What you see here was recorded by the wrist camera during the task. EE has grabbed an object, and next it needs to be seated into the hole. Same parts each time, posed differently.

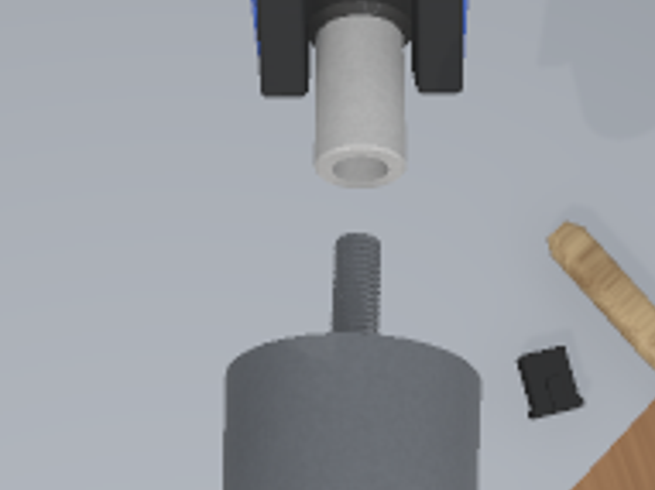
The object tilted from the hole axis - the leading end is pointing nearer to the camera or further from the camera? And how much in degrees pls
further, 5 degrees
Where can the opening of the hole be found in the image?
(360, 169)

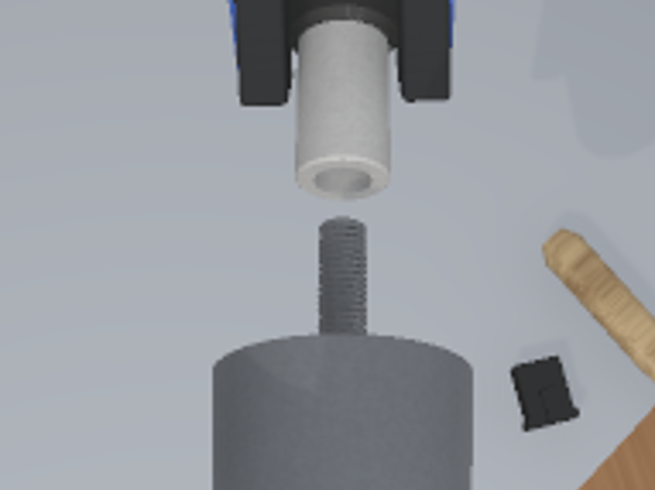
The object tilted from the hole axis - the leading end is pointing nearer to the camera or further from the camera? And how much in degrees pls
0 degrees
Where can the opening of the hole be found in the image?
(342, 181)

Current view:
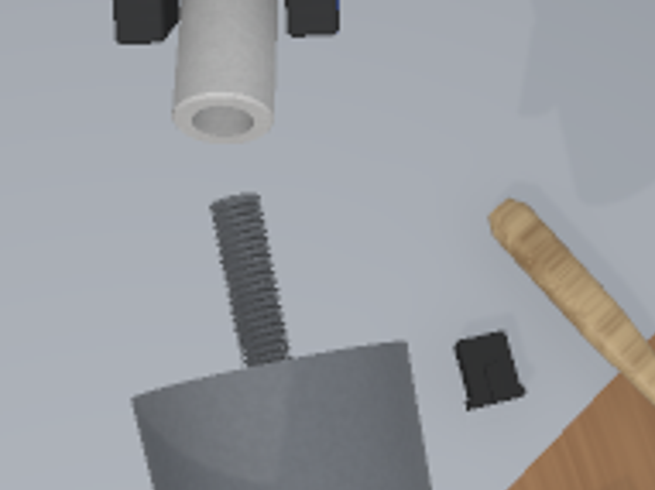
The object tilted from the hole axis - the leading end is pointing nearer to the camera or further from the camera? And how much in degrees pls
nearer, 14 degrees
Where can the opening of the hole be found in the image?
(222, 121)

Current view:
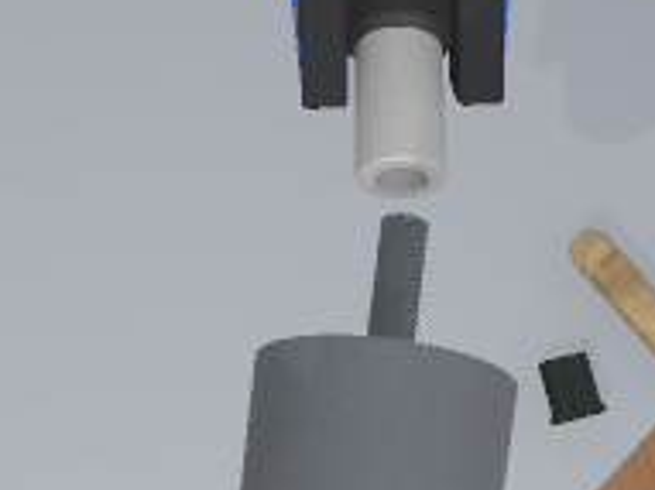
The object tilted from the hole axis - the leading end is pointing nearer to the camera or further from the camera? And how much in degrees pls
nearer, 2 degrees
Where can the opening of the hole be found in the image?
(401, 180)

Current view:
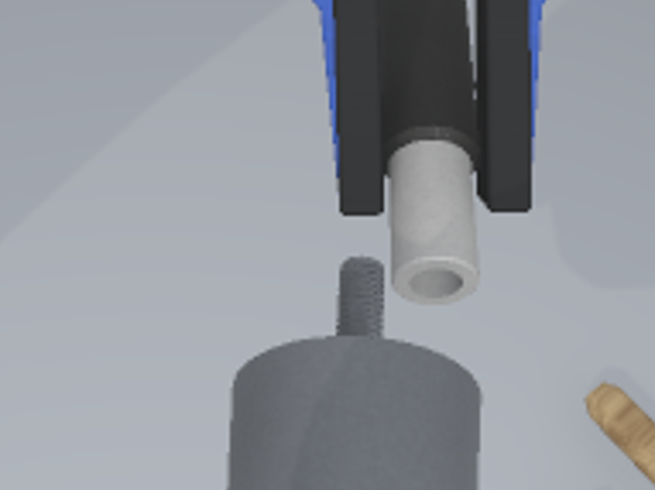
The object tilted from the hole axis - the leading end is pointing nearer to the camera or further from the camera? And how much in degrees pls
0 degrees
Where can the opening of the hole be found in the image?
(435, 283)

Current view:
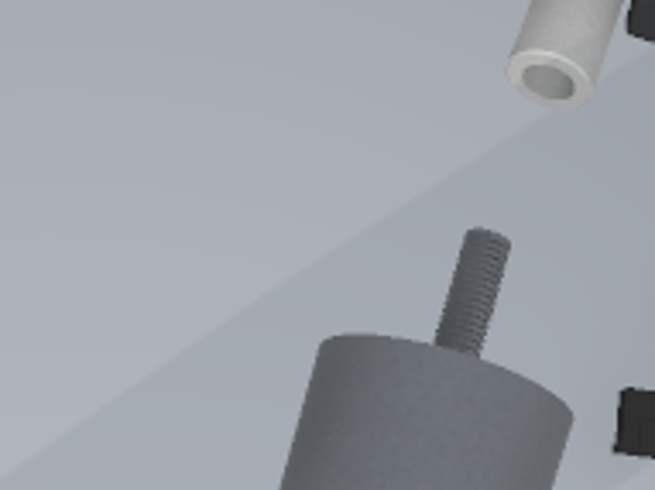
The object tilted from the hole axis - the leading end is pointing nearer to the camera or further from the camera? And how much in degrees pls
nearer, 6 degrees
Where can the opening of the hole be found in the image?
(548, 82)

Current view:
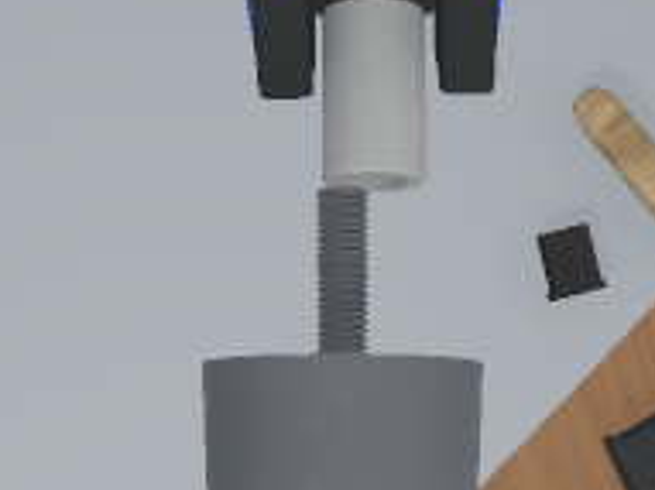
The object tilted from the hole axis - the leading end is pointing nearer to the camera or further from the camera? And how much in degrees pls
further, 1 degree
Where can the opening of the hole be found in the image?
(374, 182)

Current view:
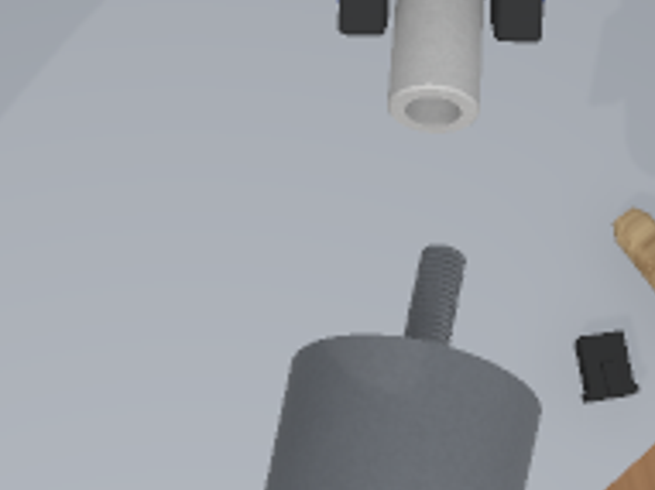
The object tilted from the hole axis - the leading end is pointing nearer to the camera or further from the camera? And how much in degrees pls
further, 6 degrees
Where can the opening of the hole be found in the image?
(433, 111)
